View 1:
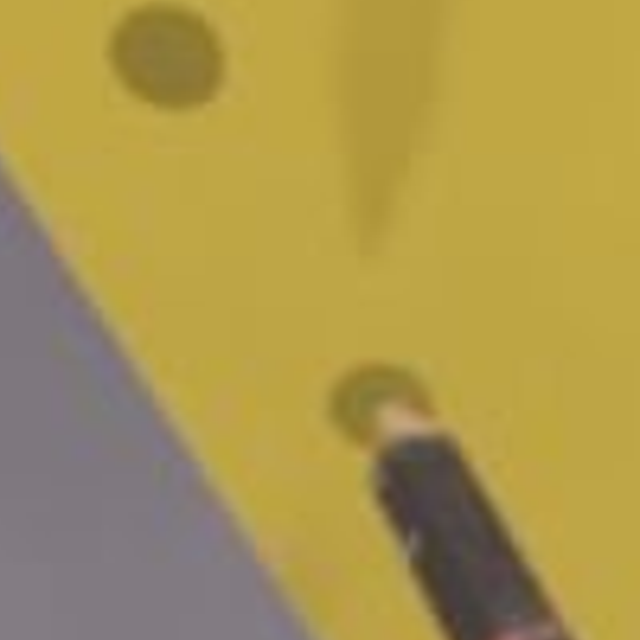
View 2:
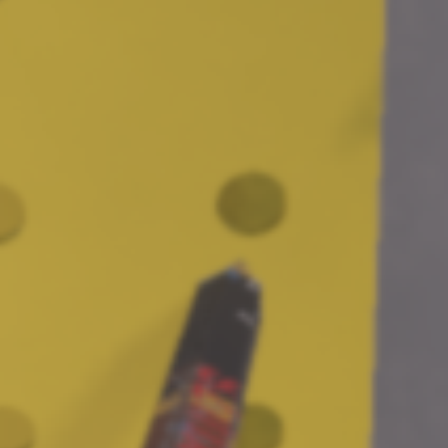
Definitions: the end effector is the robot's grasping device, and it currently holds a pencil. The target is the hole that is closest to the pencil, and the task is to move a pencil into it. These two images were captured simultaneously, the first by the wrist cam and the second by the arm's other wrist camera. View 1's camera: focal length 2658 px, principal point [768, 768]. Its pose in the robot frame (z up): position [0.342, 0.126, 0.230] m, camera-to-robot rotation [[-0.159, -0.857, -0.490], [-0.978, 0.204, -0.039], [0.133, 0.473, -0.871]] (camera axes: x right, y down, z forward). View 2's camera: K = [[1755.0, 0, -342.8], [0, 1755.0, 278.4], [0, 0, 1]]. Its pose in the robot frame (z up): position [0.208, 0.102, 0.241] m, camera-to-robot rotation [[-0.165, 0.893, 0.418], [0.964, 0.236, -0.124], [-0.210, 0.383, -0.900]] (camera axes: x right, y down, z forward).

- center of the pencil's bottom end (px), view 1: [378, 400]
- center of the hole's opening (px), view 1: [380, 412]
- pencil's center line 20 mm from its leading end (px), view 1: [439, 511]
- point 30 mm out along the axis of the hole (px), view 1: [383, 579]
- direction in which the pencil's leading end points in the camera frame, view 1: [-0.32, -0.47, 0.82]
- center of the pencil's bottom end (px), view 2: [240, 262]
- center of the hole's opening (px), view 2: [251, 204]
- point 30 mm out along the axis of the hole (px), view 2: [280, 308]
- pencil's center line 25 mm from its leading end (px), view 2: [220, 333]
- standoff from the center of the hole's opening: 8.7 mm
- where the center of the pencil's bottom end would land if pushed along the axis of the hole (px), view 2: [234, 234]
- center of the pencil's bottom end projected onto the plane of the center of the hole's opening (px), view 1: [378, 359]
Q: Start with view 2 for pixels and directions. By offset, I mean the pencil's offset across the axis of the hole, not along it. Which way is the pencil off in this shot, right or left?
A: It's off to the left.
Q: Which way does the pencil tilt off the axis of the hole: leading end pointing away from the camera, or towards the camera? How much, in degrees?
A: away, 7.7°
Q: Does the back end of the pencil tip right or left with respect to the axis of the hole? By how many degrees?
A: left, 7.6°
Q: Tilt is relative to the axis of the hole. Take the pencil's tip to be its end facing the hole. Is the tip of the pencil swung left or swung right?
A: It's swung right.
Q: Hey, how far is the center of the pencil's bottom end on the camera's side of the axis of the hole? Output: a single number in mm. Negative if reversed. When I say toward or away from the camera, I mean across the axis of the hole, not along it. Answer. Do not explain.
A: -3.2
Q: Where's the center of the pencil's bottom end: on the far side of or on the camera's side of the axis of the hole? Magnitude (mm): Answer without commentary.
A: far side, 3.2 mm
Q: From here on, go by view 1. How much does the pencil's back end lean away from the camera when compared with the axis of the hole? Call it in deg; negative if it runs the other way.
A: 0.6
